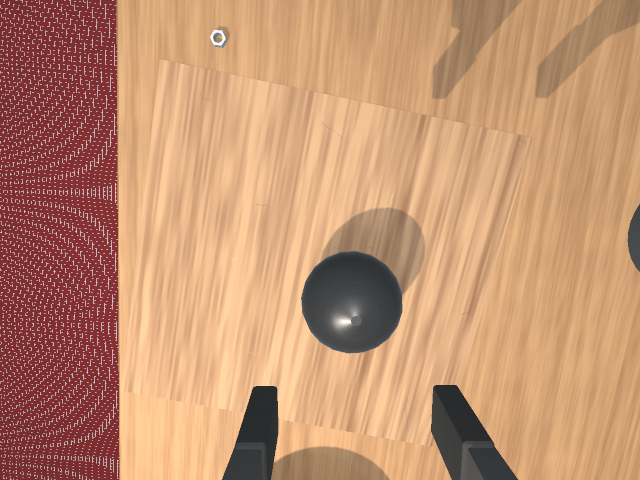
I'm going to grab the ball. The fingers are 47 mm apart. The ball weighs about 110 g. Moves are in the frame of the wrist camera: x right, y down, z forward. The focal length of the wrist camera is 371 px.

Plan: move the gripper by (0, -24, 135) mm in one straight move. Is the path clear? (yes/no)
no

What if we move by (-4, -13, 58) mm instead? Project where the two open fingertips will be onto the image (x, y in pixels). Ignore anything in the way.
(283, 324) and (384, 324)

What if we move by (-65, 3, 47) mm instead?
(141, 366) and (249, 365)

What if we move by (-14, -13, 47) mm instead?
(257, 329) and (365, 328)
